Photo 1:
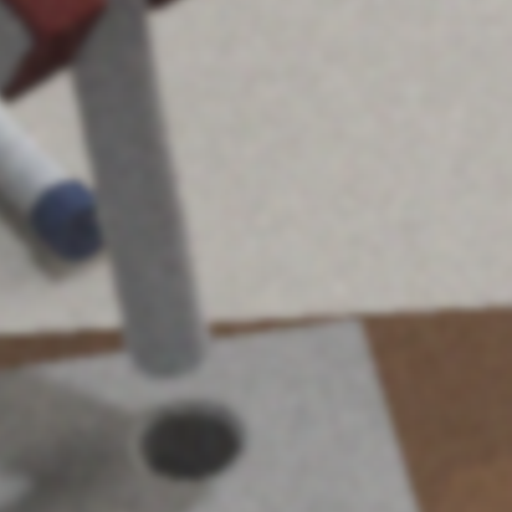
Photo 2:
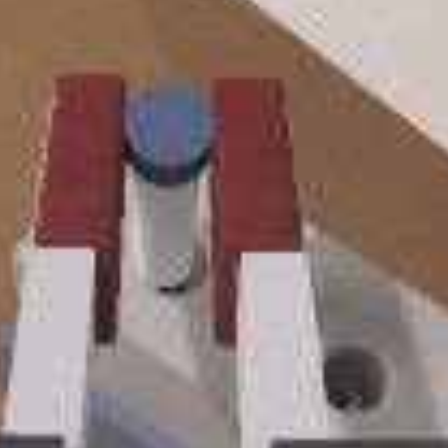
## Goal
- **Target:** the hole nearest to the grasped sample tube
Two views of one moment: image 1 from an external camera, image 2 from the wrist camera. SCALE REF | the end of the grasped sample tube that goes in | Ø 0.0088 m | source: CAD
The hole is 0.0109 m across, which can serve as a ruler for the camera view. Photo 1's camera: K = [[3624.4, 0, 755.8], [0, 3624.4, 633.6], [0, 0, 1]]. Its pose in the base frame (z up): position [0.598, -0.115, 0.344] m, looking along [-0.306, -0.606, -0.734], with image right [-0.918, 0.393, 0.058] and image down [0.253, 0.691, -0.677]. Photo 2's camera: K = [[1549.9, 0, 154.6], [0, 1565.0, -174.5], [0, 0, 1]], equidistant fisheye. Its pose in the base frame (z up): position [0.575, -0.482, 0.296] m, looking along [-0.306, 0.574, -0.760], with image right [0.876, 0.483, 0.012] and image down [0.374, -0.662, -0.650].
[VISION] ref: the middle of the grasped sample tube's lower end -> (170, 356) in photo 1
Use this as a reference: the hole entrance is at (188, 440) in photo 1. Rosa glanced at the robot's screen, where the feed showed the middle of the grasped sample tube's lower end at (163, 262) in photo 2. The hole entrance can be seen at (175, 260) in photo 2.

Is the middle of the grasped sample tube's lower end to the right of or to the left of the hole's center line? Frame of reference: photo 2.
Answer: Left

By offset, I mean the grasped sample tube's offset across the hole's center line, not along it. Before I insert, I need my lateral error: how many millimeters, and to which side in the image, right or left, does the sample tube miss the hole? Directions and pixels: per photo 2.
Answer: 1.9 mm, left
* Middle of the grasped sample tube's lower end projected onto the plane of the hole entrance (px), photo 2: (162, 284)

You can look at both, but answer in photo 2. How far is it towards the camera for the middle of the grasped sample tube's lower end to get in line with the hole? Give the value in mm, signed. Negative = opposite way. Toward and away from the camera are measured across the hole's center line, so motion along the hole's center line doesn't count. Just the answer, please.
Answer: -4.1

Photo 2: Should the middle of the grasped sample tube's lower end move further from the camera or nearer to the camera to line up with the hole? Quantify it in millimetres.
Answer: 4.1 mm further
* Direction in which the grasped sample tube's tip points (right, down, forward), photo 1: [0.05, 0.74, 0.67]
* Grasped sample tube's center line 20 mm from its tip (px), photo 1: (139, 201)

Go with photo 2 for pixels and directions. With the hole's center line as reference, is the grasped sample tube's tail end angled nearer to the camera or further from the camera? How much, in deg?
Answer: 8 degrees nearer

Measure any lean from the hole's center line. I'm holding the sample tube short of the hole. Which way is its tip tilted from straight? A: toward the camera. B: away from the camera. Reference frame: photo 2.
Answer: B
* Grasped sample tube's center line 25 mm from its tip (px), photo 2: (165, 210)
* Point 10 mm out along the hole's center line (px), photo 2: (177, 233)
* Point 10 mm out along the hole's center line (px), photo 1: (183, 371)
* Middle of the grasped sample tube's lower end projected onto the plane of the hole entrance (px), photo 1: (175, 412)

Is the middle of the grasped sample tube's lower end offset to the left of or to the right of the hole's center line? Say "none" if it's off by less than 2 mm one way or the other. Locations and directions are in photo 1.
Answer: none
